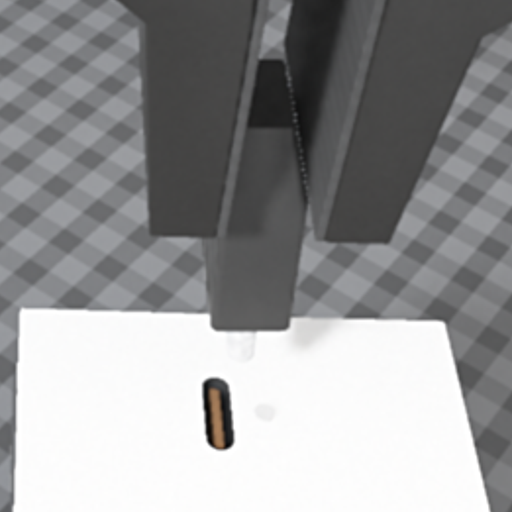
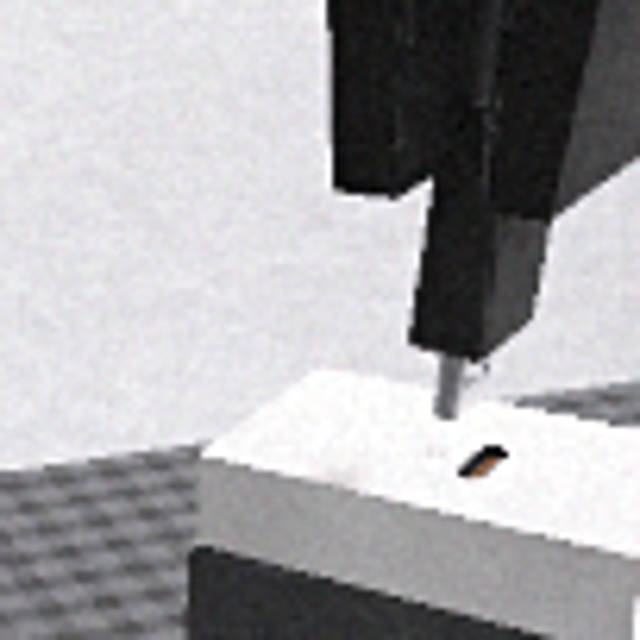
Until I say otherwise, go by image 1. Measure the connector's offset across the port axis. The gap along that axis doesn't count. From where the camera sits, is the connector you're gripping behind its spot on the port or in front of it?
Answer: Behind
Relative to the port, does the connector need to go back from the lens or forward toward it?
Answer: Forward toward the lens, 4.5 mm.
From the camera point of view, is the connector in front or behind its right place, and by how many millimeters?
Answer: Behind, 4.5 mm
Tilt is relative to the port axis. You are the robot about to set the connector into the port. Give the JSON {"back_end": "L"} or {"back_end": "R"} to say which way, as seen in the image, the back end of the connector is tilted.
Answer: {"back_end": "L"}
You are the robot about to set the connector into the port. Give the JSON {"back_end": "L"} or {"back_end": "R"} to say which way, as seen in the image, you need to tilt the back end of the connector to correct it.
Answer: {"back_end": "R"}
